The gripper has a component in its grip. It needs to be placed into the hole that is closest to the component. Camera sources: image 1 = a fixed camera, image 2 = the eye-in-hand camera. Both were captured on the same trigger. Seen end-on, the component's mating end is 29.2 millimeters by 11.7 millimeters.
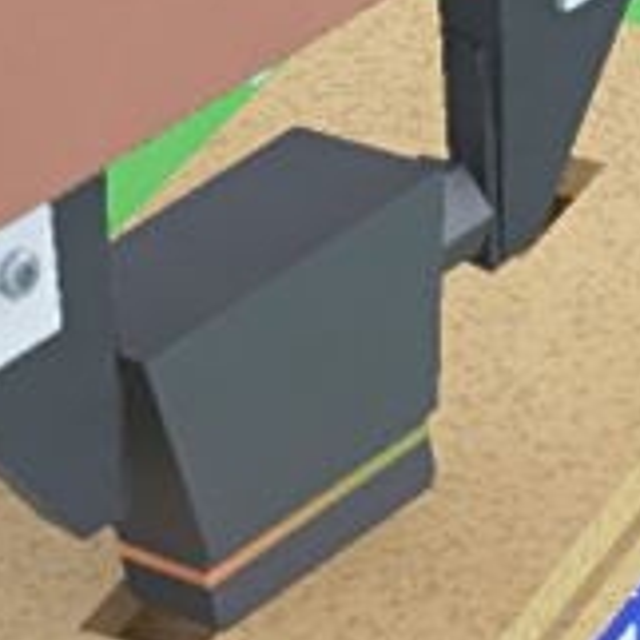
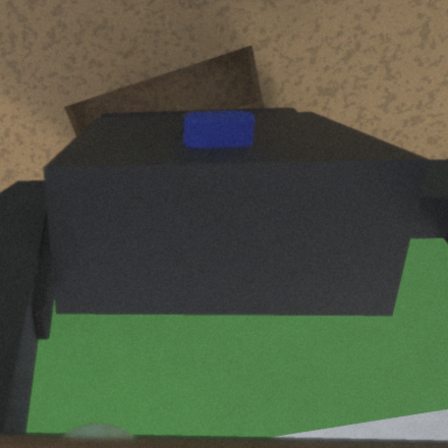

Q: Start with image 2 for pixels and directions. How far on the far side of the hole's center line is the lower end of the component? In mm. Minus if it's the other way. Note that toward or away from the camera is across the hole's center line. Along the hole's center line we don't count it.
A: 6.3

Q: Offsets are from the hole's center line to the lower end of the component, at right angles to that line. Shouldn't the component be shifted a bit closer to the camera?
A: Yes

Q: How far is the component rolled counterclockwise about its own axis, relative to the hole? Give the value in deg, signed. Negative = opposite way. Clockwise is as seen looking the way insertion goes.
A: -16.4

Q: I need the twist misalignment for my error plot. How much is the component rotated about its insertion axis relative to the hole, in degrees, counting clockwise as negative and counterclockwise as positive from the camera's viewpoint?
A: -16.4°

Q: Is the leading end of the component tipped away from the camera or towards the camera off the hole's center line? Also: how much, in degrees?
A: 8.9 deg away

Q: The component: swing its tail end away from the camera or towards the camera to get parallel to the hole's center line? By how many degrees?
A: 8.9 deg away
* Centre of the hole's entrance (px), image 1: (212, 558)
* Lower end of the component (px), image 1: (286, 544)
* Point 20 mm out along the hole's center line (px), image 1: (202, 375)
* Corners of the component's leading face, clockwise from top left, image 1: (139, 601), (346, 458), (432, 487), (224, 634)
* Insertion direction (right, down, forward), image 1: [0.05, 0.89, 0.45]
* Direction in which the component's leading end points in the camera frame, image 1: [0.19, 0.91, 0.37]
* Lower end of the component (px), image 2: (193, 143)
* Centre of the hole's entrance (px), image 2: (164, 111)
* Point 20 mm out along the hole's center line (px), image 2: (180, 178)
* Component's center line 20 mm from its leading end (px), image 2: (209, 197)
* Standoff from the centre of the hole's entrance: 1.6 mm
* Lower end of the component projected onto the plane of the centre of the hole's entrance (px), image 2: (192, 139)
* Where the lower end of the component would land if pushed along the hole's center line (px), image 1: (287, 558)
